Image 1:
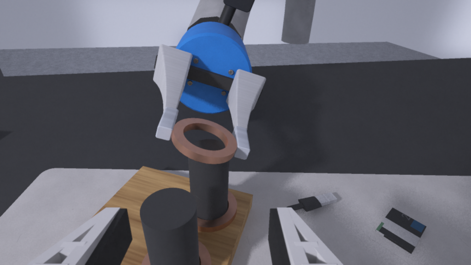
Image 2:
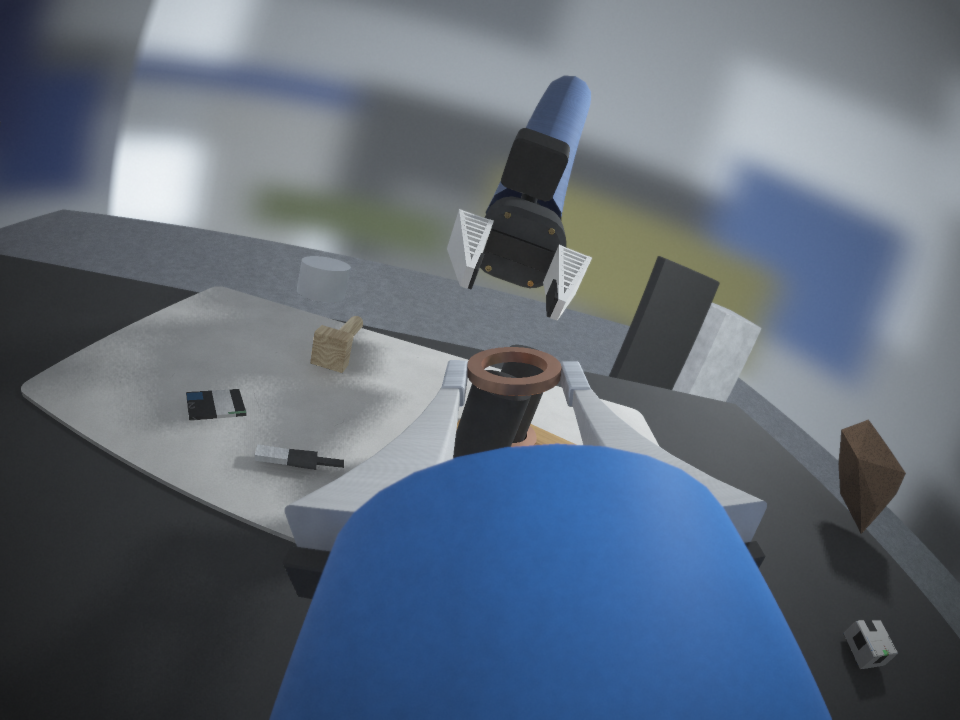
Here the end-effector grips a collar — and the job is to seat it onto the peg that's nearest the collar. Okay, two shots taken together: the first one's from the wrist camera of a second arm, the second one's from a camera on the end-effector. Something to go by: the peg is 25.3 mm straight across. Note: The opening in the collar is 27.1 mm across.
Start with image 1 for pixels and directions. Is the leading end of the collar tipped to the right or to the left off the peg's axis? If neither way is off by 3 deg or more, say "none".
left
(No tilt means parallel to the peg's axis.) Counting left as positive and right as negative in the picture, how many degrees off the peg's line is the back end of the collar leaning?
-17°
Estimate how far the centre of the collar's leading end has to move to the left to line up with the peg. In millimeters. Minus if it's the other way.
-2.9
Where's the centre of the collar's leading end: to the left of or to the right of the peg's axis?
left
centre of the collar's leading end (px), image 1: (203, 142)
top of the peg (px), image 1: (208, 150)
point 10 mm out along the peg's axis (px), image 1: (208, 136)
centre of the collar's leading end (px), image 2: (514, 374)
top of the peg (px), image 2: (503, 384)
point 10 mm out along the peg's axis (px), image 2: (510, 363)
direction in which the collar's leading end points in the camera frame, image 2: [0.00, 0.92, 0.39]
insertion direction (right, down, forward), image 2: [-0.29, 0.88, 0.38]
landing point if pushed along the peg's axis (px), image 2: (509, 386)
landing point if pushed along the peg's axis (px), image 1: (204, 150)
